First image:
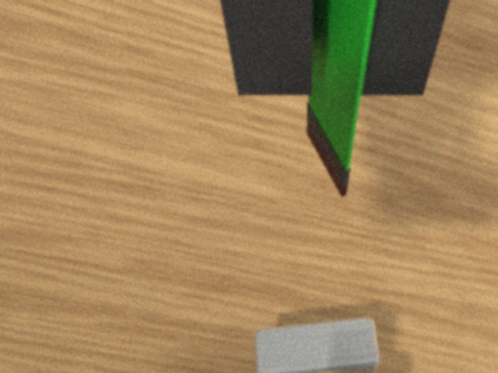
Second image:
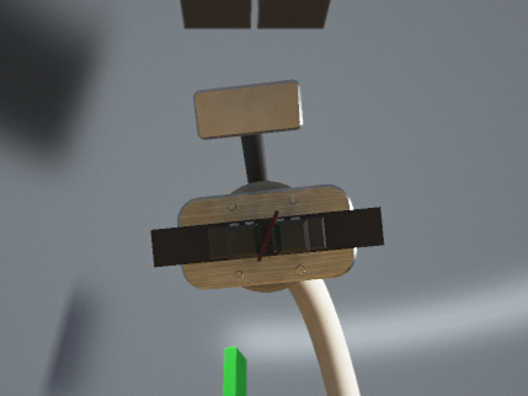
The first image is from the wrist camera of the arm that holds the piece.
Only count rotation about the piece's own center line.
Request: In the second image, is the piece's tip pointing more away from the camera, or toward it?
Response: toward
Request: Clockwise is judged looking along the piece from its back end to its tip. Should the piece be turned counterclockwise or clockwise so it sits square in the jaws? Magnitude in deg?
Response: clockwise, 26°
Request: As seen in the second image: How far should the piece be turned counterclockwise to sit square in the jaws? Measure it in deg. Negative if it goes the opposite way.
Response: 26
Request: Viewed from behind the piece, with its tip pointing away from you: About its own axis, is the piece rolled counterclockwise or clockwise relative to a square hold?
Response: counterclockwise
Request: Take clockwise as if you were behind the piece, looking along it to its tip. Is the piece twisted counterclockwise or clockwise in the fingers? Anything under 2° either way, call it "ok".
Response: counterclockwise
